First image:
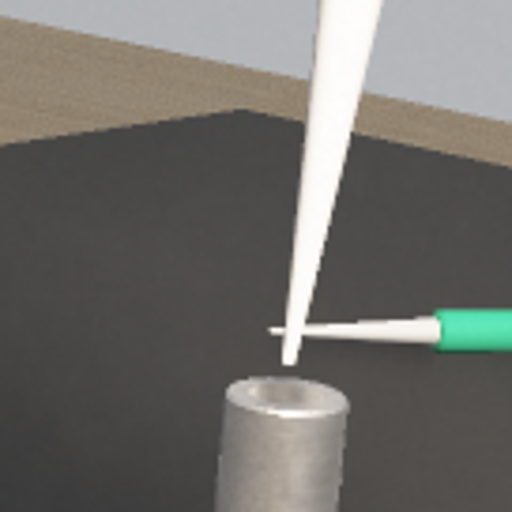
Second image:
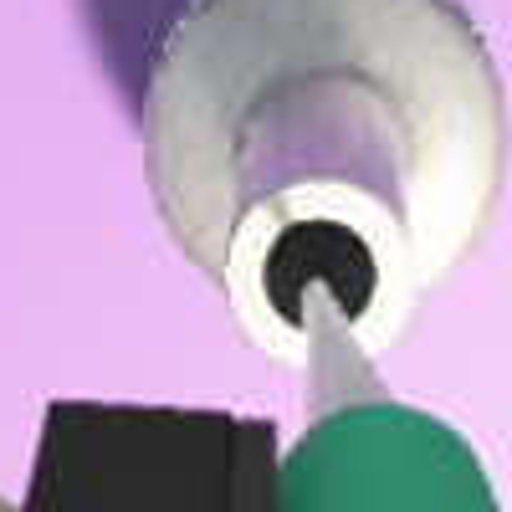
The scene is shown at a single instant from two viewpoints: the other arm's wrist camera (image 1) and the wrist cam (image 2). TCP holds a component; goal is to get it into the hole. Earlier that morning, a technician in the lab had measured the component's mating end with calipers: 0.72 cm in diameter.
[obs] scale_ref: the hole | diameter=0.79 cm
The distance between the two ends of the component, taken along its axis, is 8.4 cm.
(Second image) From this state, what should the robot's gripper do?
Tilt the component's rear end 4.4° left, pivoting on its tip. Then guide it straight in.
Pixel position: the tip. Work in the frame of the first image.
(288, 362)
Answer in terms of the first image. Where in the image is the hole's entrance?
(287, 394)
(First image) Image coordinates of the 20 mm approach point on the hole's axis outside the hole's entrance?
(305, 211)
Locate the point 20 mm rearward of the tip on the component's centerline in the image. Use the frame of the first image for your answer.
(319, 181)
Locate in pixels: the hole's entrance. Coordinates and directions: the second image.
(319, 276)
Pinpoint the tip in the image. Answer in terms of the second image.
(316, 290)
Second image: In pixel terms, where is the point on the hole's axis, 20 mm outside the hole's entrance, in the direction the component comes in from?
(316, 349)
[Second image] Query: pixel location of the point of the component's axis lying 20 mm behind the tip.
(339, 373)
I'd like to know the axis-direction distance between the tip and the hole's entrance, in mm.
3.6
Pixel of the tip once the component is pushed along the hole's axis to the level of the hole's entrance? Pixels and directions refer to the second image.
(317, 278)
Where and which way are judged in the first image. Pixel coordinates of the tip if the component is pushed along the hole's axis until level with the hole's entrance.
(285, 394)
